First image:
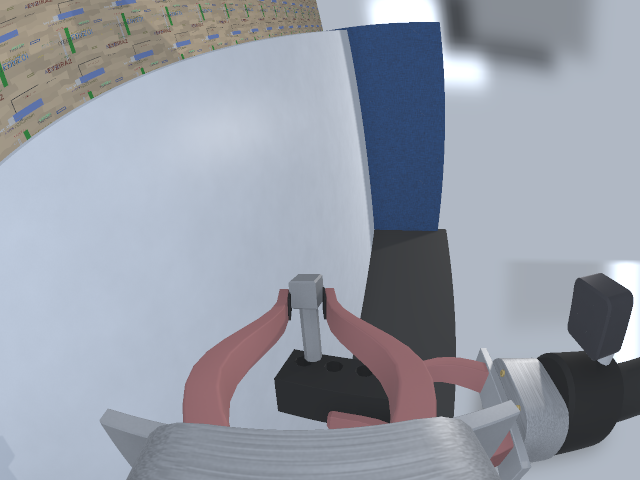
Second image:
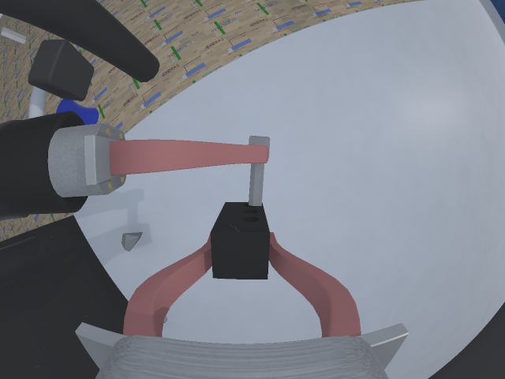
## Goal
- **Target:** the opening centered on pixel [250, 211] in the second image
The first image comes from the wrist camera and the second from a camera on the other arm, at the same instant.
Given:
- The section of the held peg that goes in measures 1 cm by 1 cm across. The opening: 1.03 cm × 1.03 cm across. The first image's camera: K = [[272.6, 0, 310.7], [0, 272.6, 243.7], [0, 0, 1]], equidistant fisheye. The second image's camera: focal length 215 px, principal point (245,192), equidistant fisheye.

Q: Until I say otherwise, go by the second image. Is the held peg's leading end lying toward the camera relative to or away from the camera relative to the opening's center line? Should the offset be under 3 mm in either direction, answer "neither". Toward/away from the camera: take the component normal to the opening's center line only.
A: Away

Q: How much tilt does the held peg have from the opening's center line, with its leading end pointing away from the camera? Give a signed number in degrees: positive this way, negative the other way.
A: -5

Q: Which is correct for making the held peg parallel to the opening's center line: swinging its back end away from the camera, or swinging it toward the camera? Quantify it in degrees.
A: Toward, 5 deg

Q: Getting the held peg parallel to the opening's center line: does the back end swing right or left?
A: Left

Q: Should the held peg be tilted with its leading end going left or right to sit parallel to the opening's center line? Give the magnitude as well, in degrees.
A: Right, 3 deg
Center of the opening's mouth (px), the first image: (333,366)
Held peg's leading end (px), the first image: (313,357)
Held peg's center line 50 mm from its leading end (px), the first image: (306,281)
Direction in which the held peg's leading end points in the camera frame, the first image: [0.08, 0.98, 0.16]
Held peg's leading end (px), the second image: (255,205)
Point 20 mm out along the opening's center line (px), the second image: (250,183)
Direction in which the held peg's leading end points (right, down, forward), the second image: [-0.06, 0.99, 0.09]
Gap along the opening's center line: 1.2 mm
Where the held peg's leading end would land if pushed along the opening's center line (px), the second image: (254,206)
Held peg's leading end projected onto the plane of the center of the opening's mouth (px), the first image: (313,359)
